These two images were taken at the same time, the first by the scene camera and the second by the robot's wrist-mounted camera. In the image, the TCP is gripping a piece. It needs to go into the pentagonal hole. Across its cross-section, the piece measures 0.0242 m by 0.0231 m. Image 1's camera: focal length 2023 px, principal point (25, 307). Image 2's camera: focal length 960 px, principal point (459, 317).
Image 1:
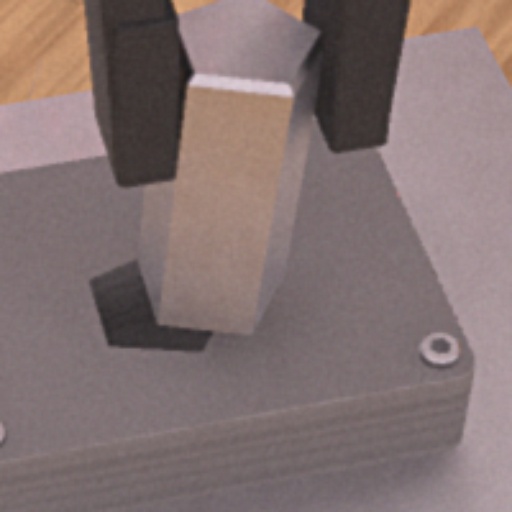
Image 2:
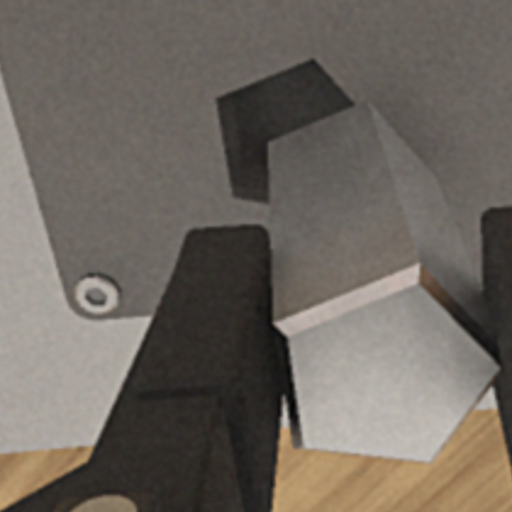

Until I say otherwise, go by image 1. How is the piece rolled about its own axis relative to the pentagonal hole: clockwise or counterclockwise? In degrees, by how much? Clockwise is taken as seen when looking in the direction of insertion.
1° clockwise

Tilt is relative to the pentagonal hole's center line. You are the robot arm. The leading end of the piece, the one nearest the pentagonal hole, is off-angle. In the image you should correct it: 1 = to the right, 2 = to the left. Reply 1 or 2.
1

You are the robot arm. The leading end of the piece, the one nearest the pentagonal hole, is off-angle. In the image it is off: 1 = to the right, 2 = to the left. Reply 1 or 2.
2

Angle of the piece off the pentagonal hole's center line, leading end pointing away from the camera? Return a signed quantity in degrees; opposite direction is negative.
-1

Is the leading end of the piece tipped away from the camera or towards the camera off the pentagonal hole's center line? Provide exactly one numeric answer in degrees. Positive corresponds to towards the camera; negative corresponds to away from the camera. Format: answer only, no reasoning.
+1

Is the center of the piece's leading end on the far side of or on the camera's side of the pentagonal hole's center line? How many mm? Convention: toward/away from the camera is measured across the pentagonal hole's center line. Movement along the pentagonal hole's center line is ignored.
2.3 mm to the camera's side
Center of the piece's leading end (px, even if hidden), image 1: (208, 289)
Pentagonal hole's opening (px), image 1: (160, 302)
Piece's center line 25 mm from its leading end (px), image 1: (224, 177)
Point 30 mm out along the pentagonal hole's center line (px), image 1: (160, 171)
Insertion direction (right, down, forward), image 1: [0.04, 0.67, 0.74]
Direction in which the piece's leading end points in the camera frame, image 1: [-0.04, 0.69, 0.73]
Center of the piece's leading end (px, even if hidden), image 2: (346, 181)
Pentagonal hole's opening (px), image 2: (296, 143)
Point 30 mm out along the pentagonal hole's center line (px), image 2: (284, 231)
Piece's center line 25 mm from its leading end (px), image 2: (362, 258)
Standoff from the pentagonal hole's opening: 5.8 mm
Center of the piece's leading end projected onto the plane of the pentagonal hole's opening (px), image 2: (346, 167)
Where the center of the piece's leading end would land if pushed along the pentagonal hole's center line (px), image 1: (207, 313)

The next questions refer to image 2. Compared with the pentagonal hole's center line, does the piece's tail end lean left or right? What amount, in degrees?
5° right
